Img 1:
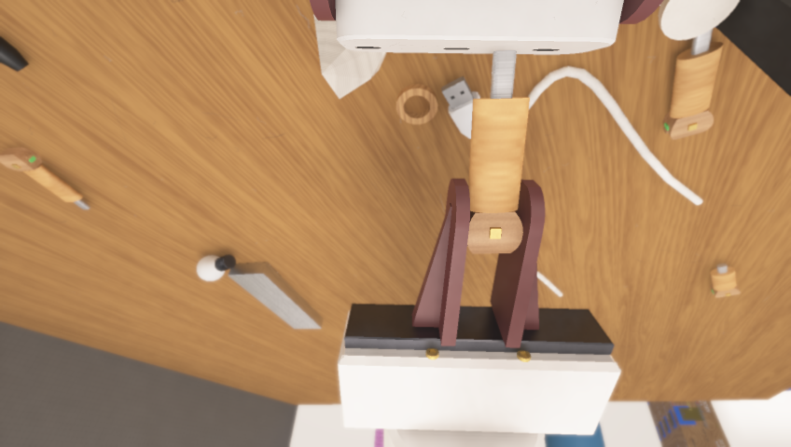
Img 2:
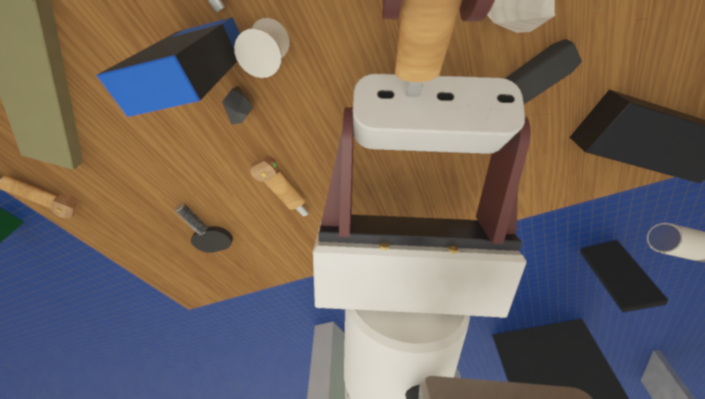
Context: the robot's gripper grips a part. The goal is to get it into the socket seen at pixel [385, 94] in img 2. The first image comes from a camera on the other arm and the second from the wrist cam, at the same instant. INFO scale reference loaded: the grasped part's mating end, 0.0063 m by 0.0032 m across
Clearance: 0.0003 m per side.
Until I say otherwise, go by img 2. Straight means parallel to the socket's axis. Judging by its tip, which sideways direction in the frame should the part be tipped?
Left
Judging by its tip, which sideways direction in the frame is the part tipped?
Right
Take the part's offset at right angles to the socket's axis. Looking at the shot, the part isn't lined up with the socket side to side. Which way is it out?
Right
